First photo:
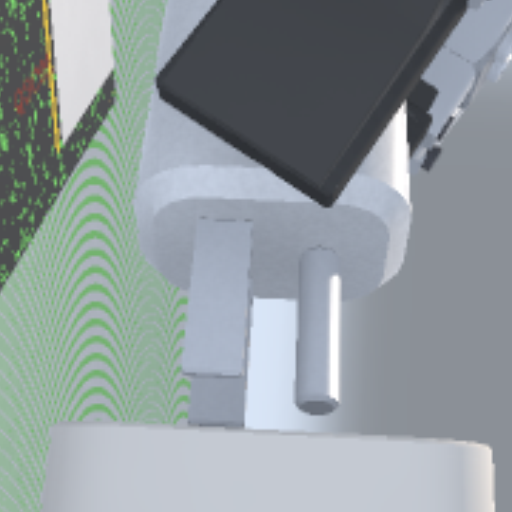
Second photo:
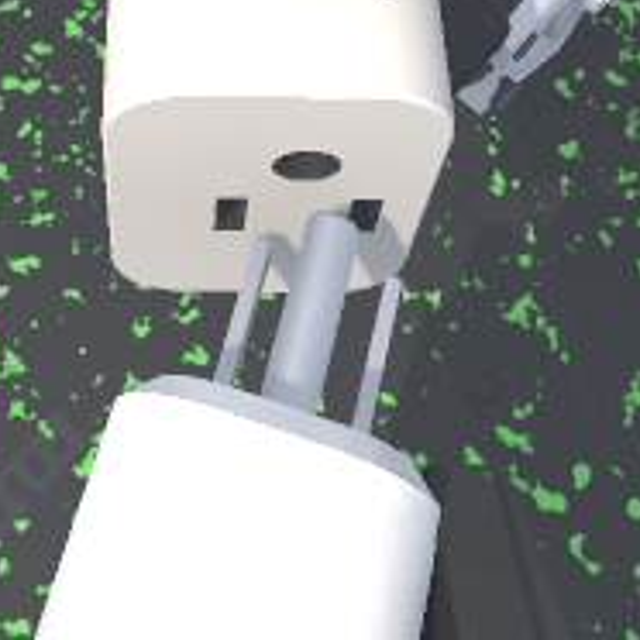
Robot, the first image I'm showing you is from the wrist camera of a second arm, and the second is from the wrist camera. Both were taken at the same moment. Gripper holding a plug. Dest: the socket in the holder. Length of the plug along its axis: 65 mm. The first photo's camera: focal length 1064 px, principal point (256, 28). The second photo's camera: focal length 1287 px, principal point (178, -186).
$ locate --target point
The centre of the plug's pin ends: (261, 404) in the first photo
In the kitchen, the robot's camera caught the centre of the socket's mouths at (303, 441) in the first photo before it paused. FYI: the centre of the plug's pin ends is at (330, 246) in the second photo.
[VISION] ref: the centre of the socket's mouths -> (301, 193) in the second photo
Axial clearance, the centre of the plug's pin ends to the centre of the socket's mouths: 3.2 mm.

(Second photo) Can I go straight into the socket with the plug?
Not yet. Tilt the plug's back end 18° right, pivoting on its tip. Shift the plug 2.4 mm left and 4.8 mm towards the camera. Then push it straight in.
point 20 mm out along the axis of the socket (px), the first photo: (309, 256)
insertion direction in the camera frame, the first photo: [-0.05, 0.90, -0.43]
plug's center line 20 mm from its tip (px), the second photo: (273, 468)
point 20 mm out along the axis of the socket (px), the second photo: (313, 425)
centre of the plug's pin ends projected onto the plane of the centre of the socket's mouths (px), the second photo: (328, 213)
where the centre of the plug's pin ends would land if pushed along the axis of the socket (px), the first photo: (259, 436)
